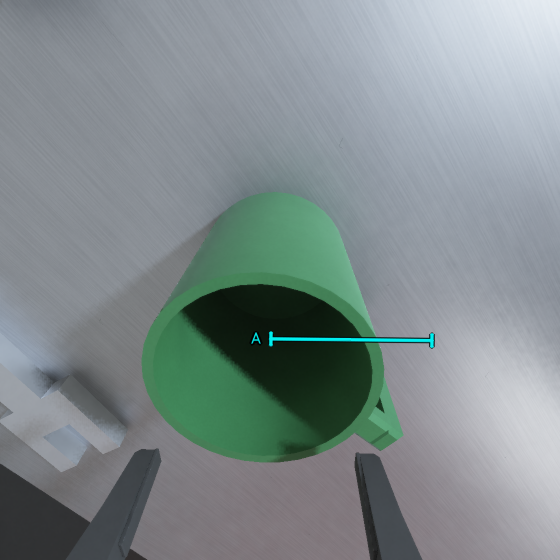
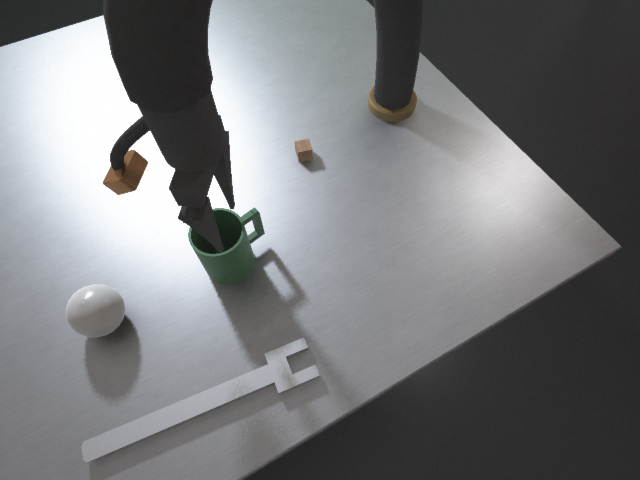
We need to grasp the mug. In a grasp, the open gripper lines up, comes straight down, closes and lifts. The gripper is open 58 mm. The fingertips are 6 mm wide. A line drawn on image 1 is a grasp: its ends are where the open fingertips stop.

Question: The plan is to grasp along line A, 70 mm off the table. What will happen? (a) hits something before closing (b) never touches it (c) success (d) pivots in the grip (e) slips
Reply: c
